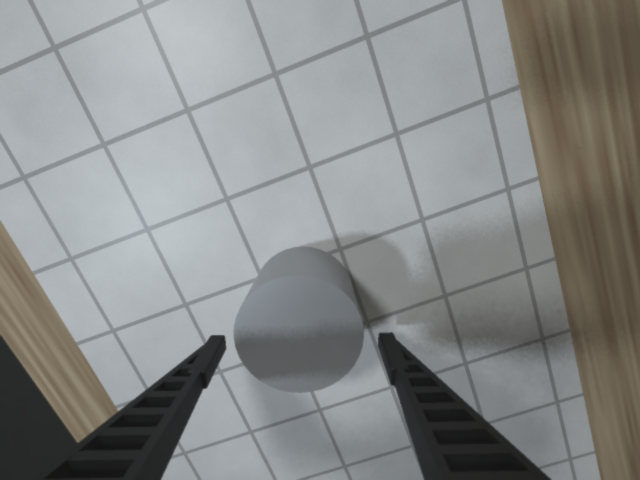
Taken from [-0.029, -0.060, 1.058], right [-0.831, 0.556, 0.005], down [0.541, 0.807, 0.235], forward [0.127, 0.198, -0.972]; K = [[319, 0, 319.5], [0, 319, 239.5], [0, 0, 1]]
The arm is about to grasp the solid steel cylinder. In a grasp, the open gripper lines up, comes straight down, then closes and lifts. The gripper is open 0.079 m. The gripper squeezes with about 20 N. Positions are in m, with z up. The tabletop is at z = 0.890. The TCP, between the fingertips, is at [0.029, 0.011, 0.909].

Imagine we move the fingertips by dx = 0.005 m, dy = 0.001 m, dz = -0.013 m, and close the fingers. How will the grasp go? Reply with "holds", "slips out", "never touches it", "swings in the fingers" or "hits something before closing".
slips out

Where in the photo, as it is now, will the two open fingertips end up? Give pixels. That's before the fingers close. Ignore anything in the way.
[227, 335] and [367, 332]

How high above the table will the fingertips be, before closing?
0.006 m

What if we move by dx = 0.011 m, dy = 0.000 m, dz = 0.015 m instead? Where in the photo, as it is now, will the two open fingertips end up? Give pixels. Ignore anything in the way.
[198, 371] and [363, 368]

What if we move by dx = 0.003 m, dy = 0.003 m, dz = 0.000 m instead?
[225, 349] and [376, 346]
